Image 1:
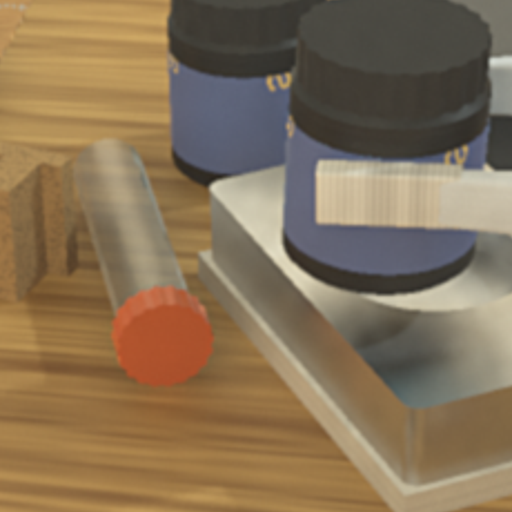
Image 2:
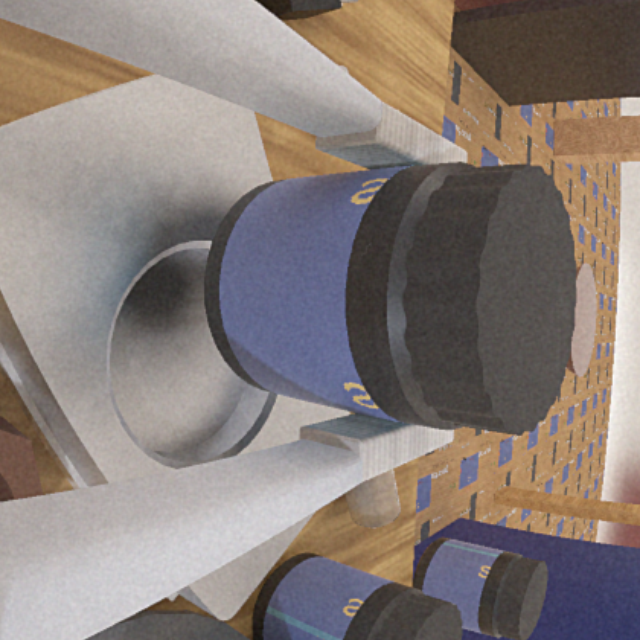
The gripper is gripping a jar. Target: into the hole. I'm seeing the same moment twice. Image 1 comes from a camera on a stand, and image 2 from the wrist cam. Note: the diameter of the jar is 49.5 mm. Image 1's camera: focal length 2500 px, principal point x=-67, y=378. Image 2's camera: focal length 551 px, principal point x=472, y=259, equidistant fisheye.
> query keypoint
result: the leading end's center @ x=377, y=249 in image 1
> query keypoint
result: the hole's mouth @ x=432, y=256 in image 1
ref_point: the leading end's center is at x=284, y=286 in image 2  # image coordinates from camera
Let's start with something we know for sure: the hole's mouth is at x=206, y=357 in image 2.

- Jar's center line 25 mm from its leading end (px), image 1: x=384, y=164
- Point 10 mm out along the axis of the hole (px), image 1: x=433, y=224
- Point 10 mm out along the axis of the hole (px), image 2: x=234, y=363
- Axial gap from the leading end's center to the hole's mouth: 12 mm
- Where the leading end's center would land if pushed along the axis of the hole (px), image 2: x=250, y=284
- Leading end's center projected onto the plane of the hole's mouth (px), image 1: x=376, y=289

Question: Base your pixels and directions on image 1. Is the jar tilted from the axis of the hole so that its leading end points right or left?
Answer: Left

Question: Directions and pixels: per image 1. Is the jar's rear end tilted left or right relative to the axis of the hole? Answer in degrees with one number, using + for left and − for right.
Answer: -3.0

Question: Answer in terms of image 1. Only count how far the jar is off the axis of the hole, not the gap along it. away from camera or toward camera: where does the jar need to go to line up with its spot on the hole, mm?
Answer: away from camera, 17 mm

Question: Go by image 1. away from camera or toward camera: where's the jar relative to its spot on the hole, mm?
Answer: toward camera, 17 mm

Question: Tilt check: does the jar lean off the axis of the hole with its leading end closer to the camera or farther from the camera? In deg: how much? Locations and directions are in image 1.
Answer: 0.2° farther

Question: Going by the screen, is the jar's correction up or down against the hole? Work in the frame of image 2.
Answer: The correction is down on the screen.

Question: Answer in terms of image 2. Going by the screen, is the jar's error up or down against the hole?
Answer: The error is up on the screen.
